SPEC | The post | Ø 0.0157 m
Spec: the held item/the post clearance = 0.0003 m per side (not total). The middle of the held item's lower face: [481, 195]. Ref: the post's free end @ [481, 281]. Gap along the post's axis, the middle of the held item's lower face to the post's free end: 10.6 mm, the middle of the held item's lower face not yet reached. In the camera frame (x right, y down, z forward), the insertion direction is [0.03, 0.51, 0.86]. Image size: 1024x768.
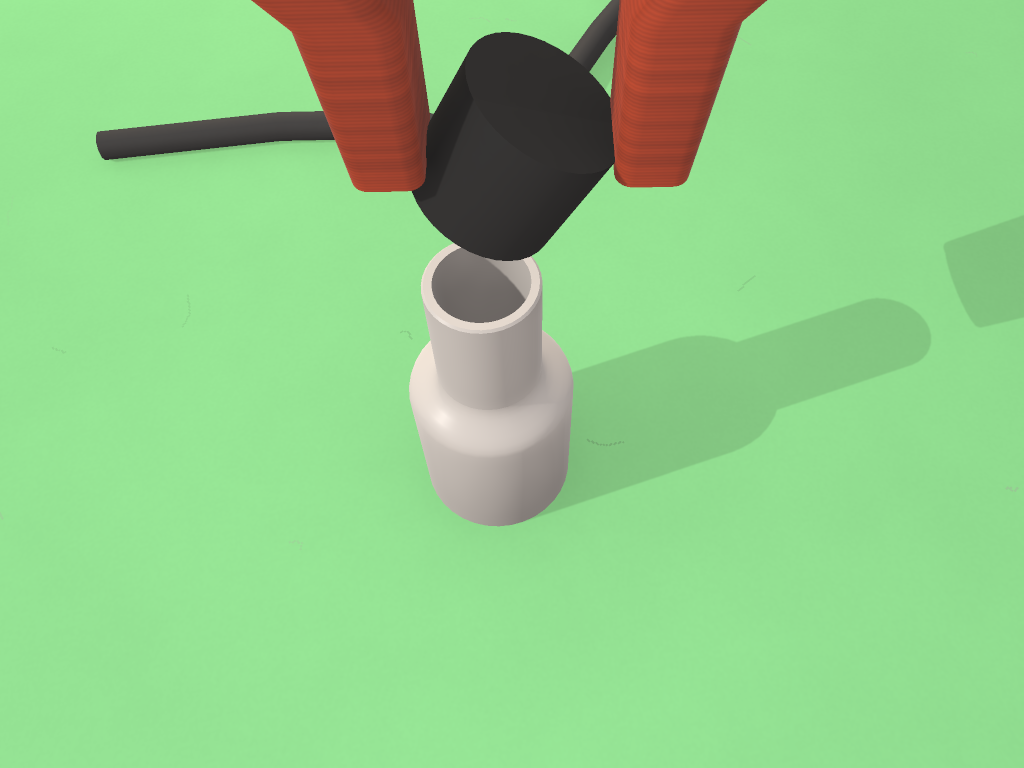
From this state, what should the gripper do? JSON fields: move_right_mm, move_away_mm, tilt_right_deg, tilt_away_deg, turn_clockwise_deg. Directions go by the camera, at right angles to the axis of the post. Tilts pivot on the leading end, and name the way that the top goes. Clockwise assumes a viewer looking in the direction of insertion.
{"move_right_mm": -1.0, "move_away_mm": -4.7, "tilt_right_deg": -29, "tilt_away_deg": 3, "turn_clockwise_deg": 0}
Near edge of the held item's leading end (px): [485, 259]
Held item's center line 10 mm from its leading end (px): [520, 139]
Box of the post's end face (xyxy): [420, 235, 542, 332]
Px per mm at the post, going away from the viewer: 6.2
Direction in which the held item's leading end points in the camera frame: [-0.46, 0.45, 0.76]
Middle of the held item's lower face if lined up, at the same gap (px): [476, 226]
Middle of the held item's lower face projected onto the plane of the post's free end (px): [486, 252]
